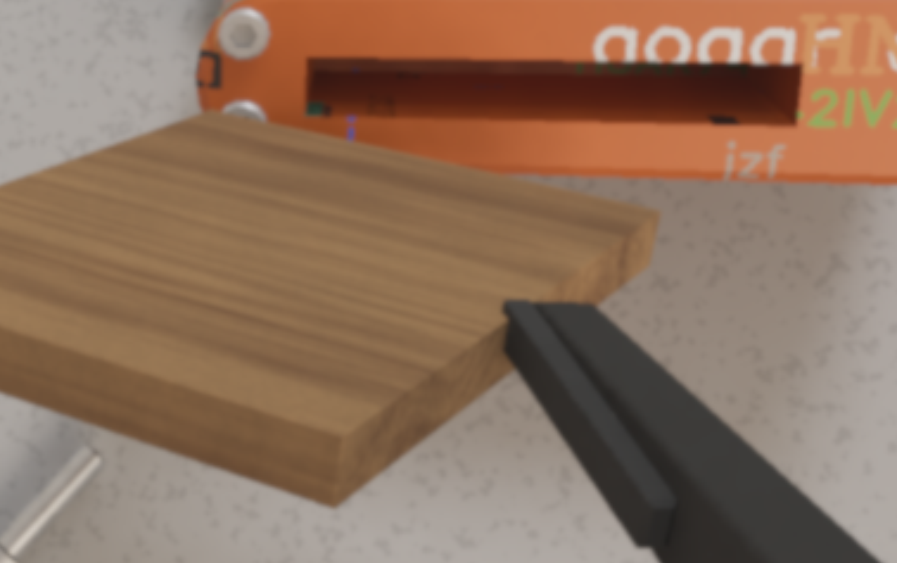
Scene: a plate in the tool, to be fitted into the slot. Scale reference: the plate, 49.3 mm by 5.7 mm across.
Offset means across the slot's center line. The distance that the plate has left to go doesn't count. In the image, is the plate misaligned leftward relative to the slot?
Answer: Yes
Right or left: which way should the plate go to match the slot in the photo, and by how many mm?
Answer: Right, 12.7 mm
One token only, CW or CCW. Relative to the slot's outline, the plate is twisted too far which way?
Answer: CW
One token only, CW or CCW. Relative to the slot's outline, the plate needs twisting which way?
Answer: CCW
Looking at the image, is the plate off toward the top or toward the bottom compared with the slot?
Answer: It's off toward the bottom of the image.
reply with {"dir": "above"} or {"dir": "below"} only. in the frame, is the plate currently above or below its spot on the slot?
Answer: {"dir": "below"}
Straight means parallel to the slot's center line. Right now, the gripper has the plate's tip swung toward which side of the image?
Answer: Right
